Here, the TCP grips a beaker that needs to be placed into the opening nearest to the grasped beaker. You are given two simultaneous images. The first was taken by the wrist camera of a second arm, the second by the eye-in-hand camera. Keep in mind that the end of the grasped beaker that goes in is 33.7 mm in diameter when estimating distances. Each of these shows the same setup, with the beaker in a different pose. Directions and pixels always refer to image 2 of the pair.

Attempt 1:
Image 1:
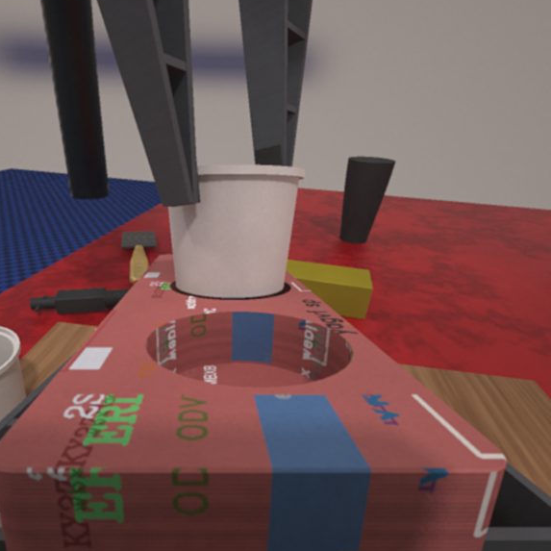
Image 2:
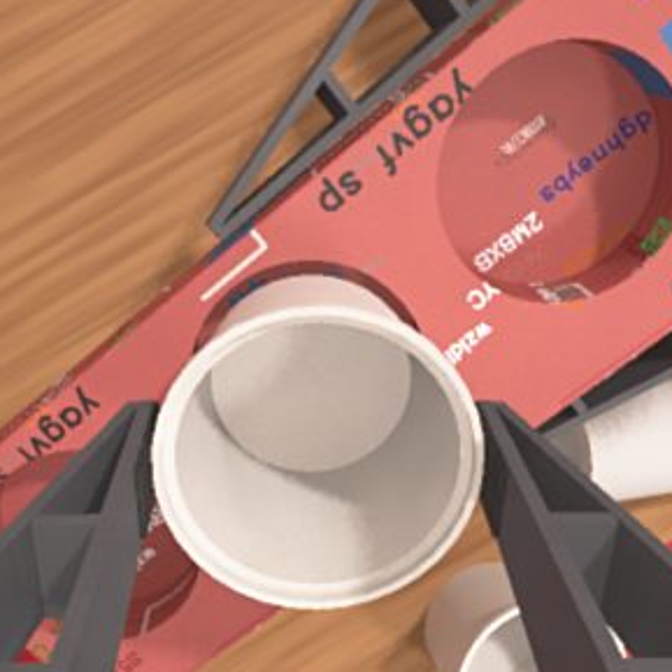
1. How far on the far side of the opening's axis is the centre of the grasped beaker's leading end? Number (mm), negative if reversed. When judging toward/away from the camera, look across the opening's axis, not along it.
+0.1
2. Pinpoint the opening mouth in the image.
[309, 378]
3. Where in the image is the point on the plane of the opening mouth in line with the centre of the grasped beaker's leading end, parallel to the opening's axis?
[310, 378]

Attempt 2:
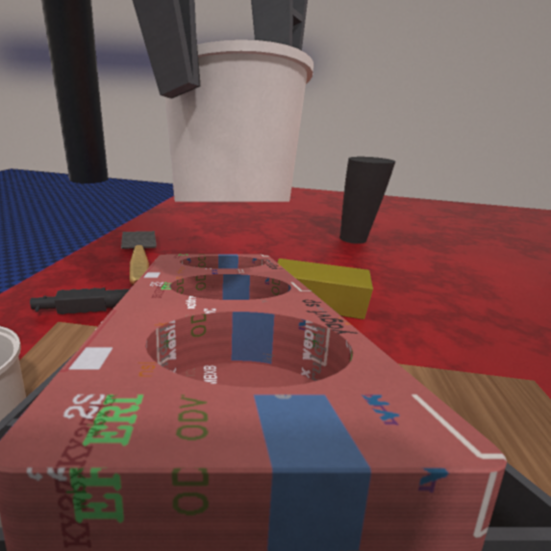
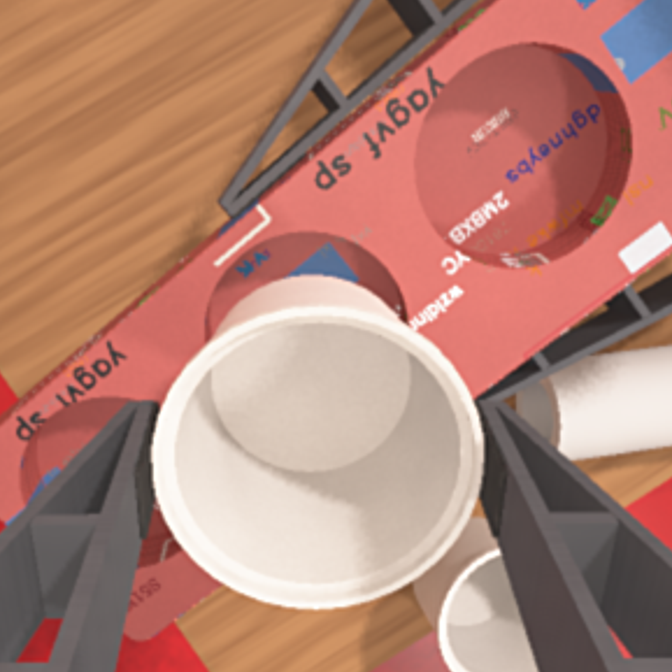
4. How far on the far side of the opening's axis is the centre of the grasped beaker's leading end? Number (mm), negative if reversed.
0.0
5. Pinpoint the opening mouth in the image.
[306, 334]
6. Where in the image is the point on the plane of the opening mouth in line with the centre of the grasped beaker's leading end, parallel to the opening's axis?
[306, 334]

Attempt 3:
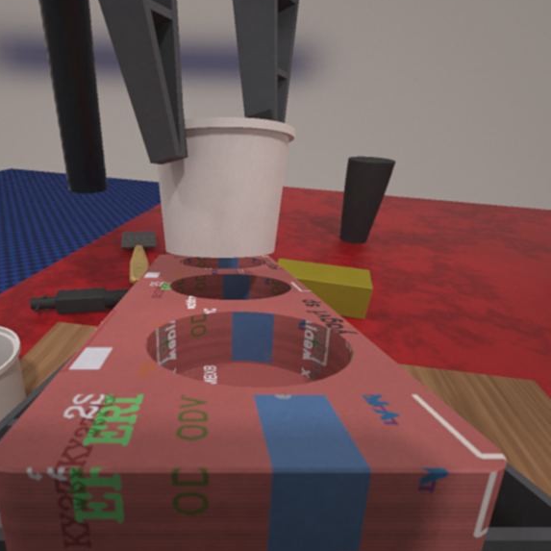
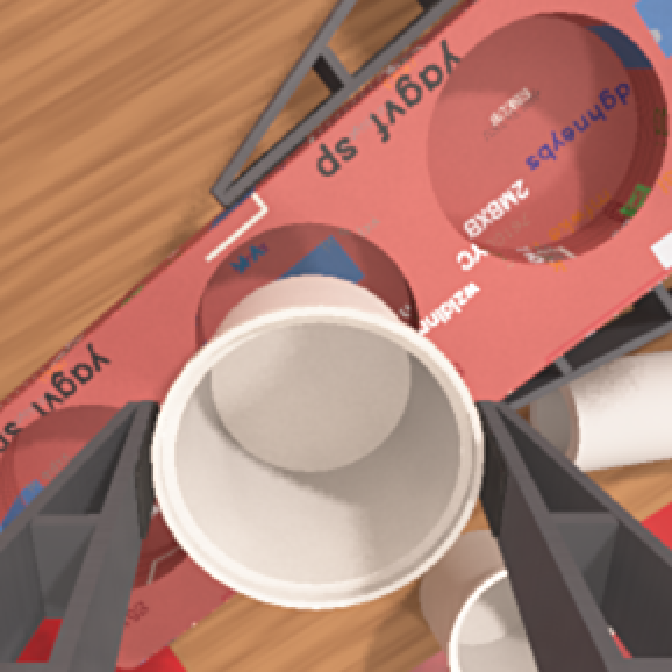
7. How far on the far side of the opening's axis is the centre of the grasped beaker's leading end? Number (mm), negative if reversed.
+4.0
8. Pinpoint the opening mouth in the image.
[307, 336]
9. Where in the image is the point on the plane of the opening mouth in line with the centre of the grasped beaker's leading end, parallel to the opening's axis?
[309, 358]
